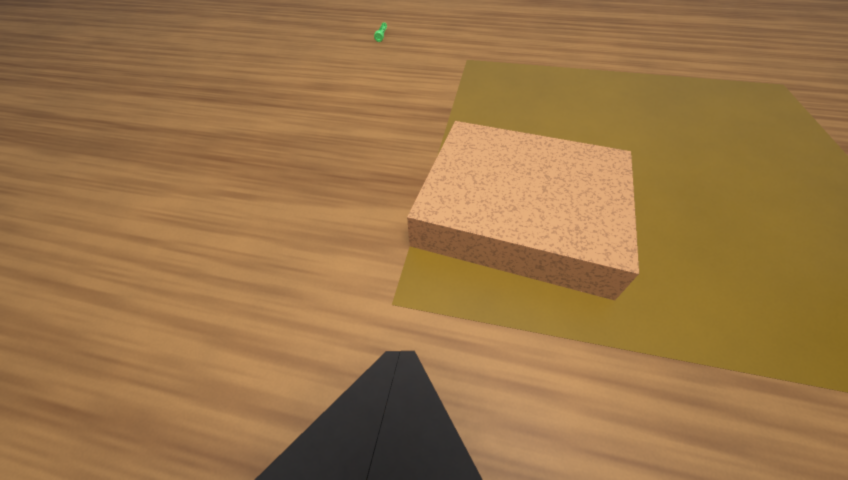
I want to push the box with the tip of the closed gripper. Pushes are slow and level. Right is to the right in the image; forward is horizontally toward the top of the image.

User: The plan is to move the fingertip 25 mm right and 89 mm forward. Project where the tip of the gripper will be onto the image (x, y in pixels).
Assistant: (455, 189)

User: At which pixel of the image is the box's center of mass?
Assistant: (523, 197)

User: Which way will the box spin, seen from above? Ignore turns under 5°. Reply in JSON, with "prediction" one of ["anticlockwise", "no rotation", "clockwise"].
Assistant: {"prediction": "clockwise"}

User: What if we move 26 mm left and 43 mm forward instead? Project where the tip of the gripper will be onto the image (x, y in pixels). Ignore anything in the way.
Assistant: (346, 262)
